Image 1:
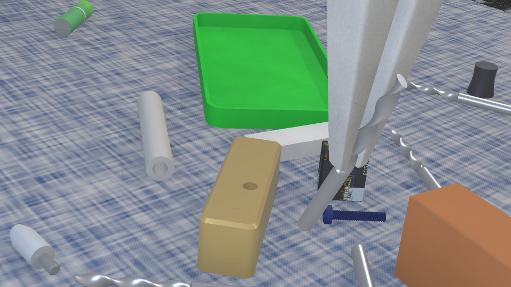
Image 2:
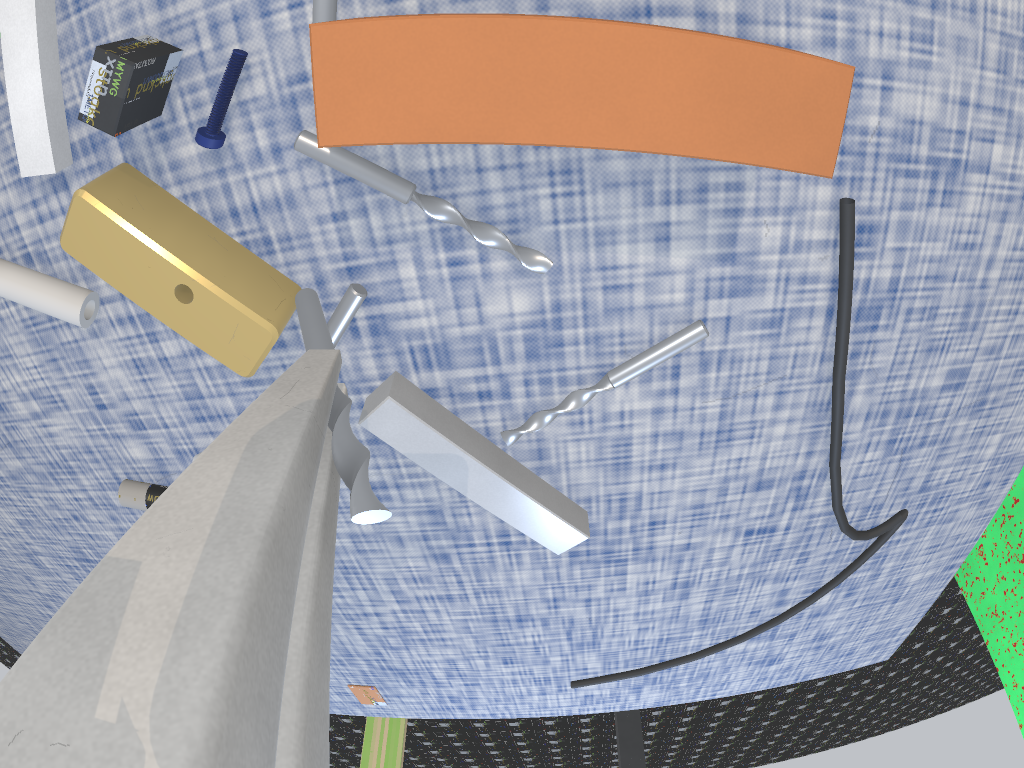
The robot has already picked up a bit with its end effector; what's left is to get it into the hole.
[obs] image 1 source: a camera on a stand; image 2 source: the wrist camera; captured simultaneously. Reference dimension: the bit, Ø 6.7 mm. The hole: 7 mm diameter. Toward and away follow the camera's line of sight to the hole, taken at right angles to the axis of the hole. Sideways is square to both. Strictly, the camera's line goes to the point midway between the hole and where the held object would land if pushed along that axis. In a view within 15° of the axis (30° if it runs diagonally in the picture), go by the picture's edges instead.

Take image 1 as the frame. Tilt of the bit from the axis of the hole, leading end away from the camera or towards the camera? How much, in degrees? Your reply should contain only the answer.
Away, 18 degrees
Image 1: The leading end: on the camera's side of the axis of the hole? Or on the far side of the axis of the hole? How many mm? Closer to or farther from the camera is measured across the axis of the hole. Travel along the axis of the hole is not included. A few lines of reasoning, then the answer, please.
Image 1: leading end at [304, 225], hole at [250, 186]
Image 2: leading end at [306, 298], hole at [183, 294]
Let g be the gap along the axis, d the offset away from image 1's camera, and s the offset to the right in image 1
s ≈ 25.4 mm
In image 1 it looks -14.3 mm out along the axis: 0.86 g + 0.51 d - 0.02 s = -14.3
In image 2 it looks 25.8 mm across the axis (down is positive): -0.96 d - 0.29 s = 25.8
Solving: g = 4.5 mm, d = -34.5 mm
=> Camera's side, 34.5 mm
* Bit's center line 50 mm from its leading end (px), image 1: [355, 149]
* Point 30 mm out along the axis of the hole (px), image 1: [255, 127]
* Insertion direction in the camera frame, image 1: [-0.08, 0.89, 0.46]
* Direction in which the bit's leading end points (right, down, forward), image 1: [-0.34, 0.64, 0.69]
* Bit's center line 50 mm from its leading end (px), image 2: [332, 393]
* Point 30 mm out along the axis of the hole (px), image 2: [135, 349]
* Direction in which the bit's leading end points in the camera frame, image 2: [-0.41, -0.51, 0.76]
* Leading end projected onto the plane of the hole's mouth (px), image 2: [311, 290]
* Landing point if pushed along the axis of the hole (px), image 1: [303, 234]
